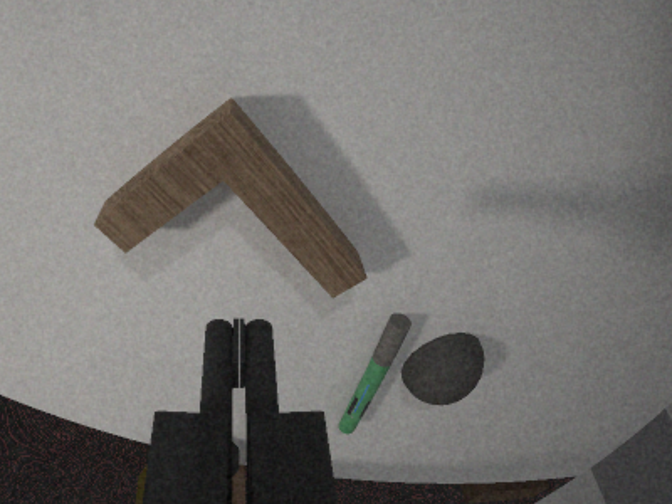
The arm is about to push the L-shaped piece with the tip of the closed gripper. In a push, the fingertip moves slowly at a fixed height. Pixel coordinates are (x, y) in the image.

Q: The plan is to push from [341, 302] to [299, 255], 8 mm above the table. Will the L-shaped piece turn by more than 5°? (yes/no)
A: no
